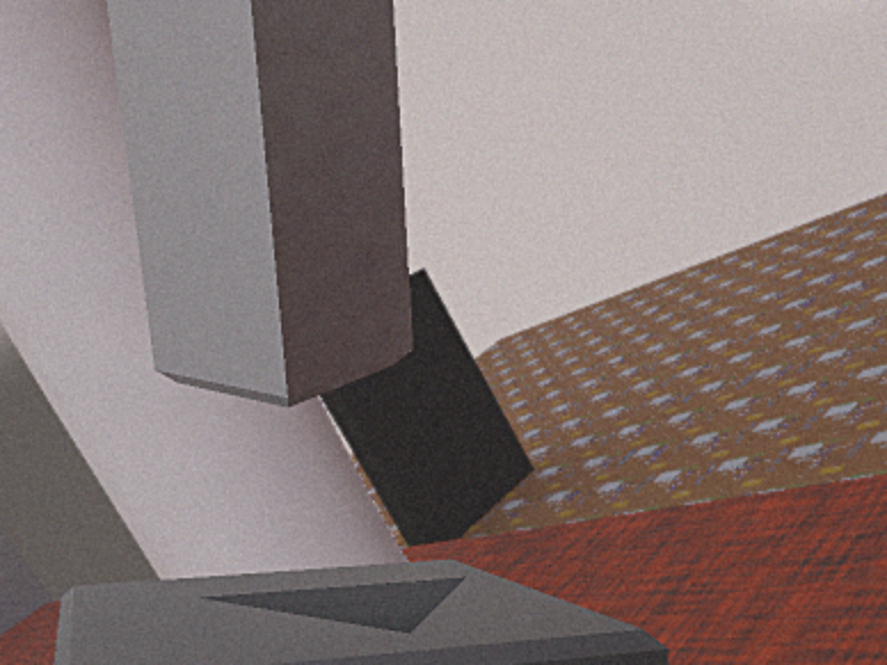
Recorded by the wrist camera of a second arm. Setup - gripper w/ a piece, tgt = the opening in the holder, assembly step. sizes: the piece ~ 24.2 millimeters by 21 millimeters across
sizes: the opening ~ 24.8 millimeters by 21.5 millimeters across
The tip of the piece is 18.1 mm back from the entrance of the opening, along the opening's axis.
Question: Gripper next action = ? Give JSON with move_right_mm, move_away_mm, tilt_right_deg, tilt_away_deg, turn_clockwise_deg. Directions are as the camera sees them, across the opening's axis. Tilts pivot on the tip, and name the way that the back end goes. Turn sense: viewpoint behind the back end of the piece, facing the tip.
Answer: {"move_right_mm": 5.3, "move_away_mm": -7.0, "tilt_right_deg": 3, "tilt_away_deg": 11, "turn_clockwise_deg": -11}
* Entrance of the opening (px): (357, 600)
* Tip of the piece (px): (286, 383)
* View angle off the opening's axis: 80°
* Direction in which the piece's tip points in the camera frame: [0.07, 0.95, 0.29]
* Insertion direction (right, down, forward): [0.03, 0.99, 0.10]
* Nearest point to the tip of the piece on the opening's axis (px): (349, 379)
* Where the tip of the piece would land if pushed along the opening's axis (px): (295, 588)
